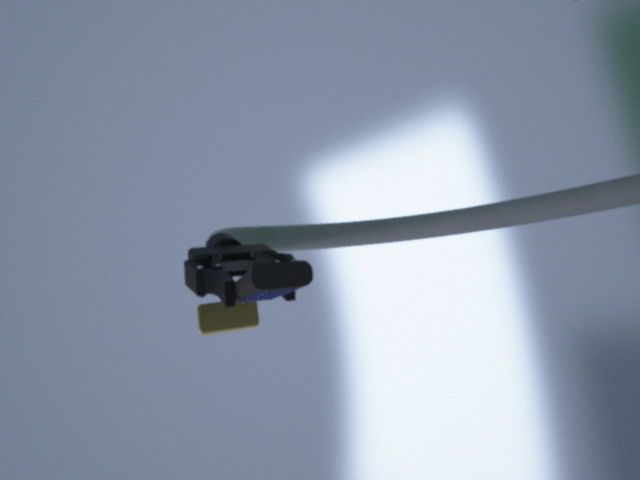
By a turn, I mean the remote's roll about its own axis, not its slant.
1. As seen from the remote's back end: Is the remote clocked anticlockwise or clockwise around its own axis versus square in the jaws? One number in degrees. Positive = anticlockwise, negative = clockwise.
0.0
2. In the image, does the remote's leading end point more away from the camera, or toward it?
toward
